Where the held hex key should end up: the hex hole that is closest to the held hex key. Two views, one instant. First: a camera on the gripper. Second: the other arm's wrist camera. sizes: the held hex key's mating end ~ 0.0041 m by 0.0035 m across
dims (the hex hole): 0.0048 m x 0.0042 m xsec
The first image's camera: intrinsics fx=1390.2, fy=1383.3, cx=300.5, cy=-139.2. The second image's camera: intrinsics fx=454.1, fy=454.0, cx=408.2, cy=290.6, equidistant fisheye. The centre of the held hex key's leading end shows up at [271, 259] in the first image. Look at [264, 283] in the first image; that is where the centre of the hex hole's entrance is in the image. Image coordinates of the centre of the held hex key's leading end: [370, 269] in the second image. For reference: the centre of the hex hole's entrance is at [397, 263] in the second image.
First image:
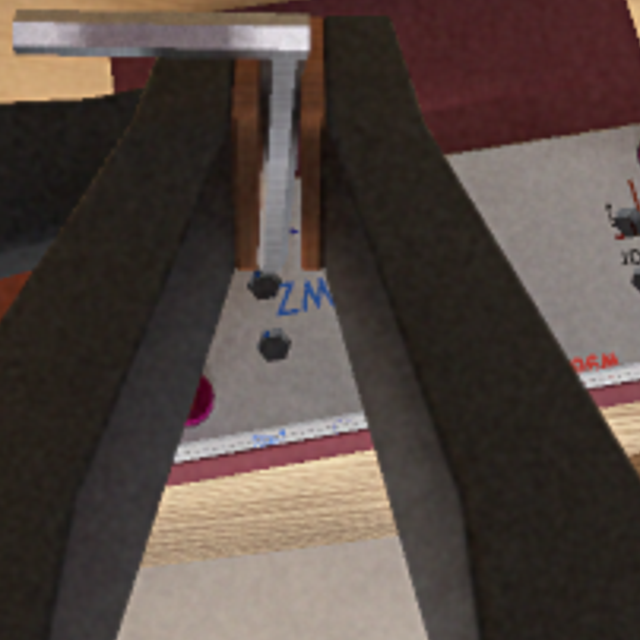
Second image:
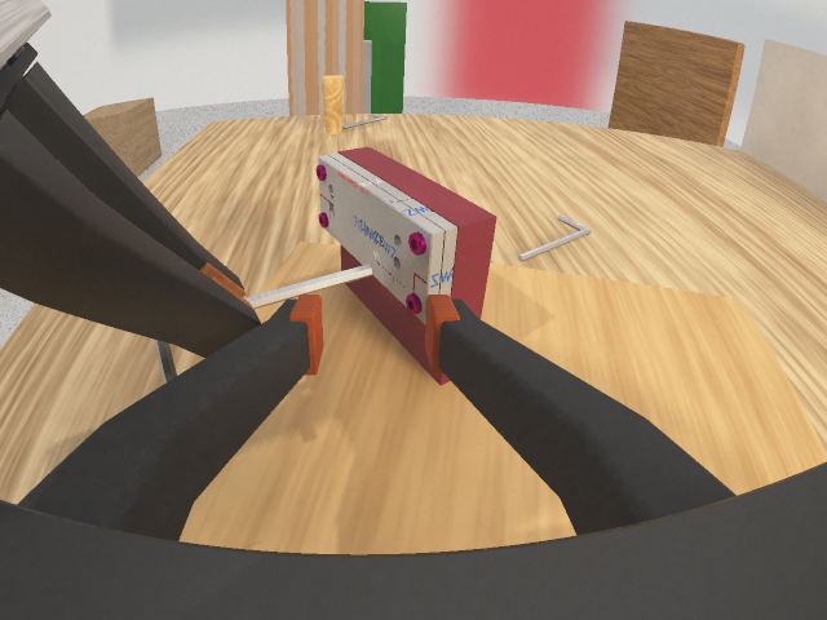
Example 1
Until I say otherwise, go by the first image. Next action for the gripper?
Roll the held hex key 10° anticlockwise, as seen from its back end. Move the held hex key 0.1 cm to the left. Then slide it straight in.
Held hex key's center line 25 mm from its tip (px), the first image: [275, 196]
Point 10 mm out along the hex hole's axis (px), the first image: [263, 261]
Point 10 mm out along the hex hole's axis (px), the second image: [370, 271]
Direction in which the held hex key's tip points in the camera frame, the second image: [0.85, -0.26, 0.46]
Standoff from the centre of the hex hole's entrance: 0.9 cm
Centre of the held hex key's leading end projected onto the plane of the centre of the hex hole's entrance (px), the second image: [395, 262]
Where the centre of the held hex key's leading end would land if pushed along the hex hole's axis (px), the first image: [271, 280]
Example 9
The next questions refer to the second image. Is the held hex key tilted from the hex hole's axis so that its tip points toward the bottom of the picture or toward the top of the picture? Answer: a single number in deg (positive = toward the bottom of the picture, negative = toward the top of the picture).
1
